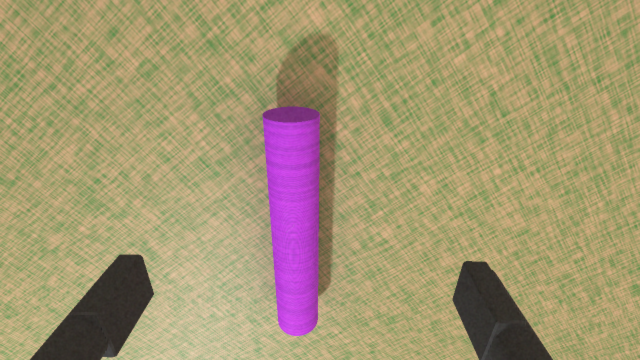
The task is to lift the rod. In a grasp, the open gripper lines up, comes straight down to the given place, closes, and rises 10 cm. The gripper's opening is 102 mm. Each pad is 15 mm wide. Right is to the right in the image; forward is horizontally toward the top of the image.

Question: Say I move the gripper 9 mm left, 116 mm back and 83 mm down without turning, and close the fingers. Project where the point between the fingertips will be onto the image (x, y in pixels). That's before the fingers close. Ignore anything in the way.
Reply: (301, 311)

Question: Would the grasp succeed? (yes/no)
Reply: yes
